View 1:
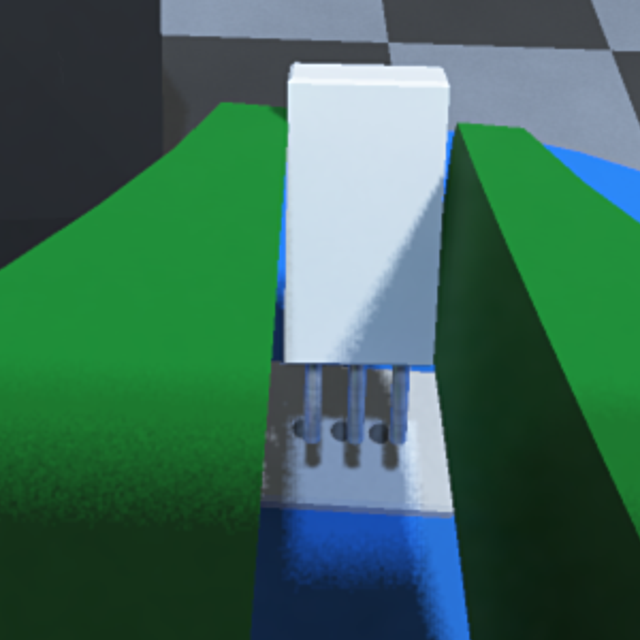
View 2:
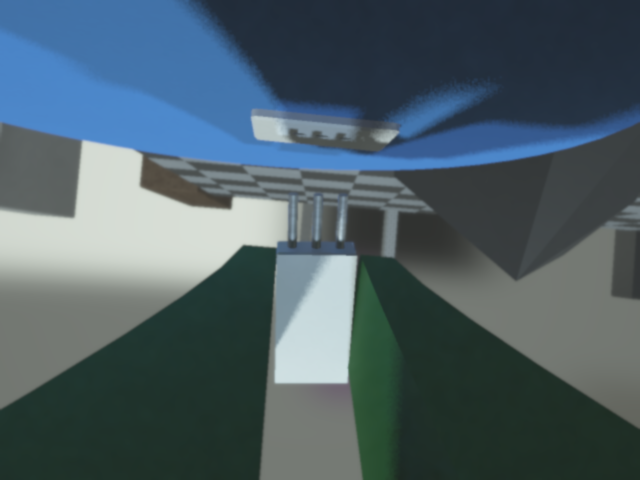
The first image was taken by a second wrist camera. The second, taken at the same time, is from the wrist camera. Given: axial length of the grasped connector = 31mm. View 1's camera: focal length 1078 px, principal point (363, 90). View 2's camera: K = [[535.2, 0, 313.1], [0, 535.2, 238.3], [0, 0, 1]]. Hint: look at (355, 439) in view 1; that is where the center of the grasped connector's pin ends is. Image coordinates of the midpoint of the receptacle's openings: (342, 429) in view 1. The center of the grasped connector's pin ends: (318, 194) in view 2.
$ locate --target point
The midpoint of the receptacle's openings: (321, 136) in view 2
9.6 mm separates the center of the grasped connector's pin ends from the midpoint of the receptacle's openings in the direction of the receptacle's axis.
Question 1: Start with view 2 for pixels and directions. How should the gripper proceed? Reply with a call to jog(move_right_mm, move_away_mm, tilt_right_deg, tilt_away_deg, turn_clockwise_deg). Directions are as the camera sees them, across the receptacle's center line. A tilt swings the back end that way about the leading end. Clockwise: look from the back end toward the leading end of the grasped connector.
jog(-0.2, 6.5, -2, -25, 0)
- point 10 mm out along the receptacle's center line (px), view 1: (353, 367)
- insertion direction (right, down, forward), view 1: [-0.11, 0.74, 0.66]
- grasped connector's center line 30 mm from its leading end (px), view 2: (310, 369)
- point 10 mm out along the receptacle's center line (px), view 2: (316, 201)
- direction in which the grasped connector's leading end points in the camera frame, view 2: [0.04, -0.92, -0.40]
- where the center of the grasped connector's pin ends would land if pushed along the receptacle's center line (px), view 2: (324, 126)
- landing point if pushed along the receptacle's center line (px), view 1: (343, 497)
